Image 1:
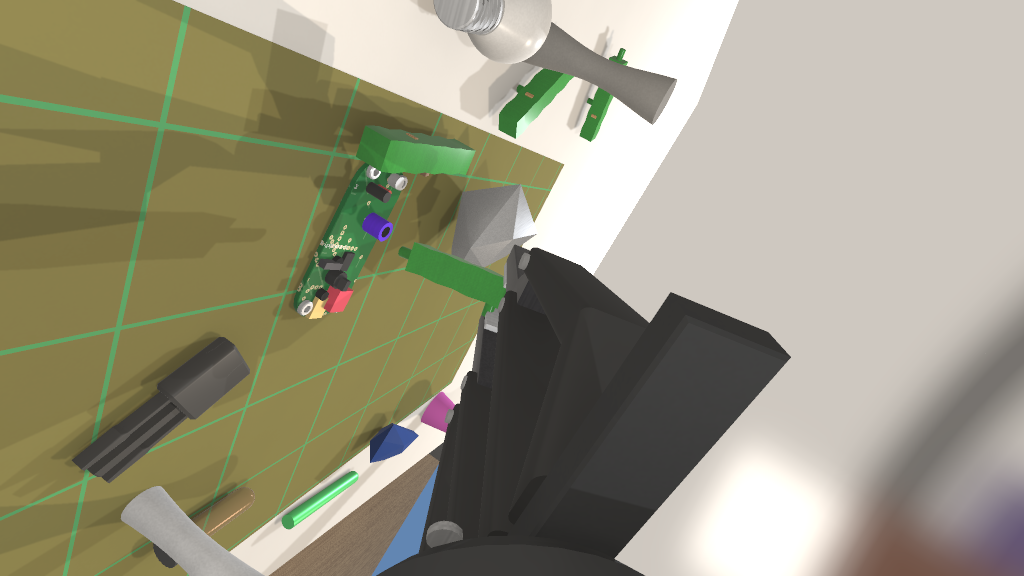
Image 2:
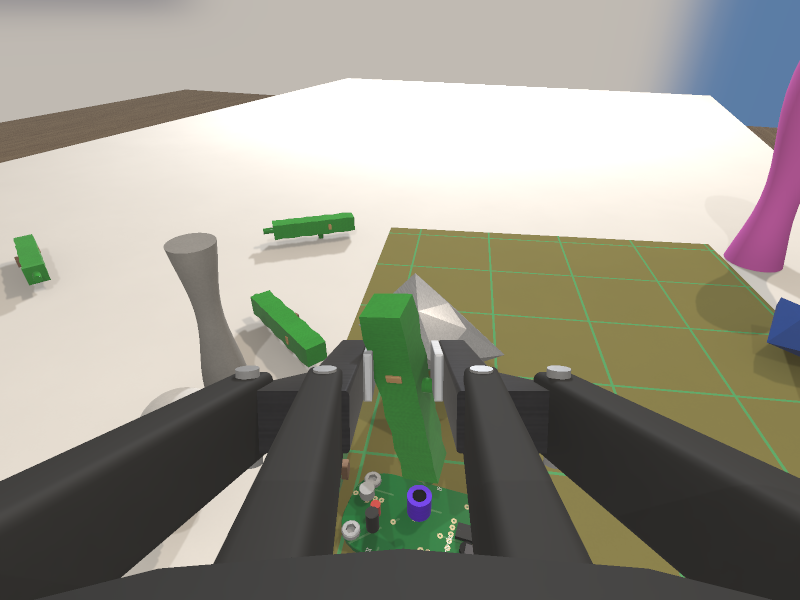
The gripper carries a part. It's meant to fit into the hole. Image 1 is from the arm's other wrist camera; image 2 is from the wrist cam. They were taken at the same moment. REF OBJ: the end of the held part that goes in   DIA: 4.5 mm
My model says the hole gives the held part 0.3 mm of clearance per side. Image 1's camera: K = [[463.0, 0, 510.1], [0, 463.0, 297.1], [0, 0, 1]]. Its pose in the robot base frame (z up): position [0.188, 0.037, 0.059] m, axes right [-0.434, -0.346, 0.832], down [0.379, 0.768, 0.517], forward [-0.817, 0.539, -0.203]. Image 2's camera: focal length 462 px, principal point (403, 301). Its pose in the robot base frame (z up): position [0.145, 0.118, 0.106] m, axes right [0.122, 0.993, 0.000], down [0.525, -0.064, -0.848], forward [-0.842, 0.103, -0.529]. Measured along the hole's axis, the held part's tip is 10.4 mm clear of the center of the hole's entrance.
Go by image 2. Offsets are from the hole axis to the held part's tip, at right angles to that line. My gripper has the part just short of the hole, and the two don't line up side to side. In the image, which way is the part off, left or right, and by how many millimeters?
Right, 2.9 mm
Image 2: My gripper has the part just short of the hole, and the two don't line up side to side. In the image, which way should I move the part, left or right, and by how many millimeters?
Left, 2.9 mm
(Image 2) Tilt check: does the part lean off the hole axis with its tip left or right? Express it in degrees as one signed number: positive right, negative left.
10.4
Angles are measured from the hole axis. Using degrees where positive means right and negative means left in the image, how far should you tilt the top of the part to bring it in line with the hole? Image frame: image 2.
10.4°
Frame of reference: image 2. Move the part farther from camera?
Yes
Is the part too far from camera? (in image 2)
No
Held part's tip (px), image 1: (401, 251)
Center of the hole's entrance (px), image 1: (385, 232)
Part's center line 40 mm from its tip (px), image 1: (488, 286)
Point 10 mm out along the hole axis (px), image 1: (405, 244)
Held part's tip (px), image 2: (428, 480)
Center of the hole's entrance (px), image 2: (419, 495)
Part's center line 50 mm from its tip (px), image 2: (400, 365)
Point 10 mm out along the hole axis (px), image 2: (420, 476)
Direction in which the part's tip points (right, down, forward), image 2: [0.18, 0.83, 0.52]
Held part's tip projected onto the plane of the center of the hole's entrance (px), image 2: (427, 499)
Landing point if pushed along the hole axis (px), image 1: (381, 238)
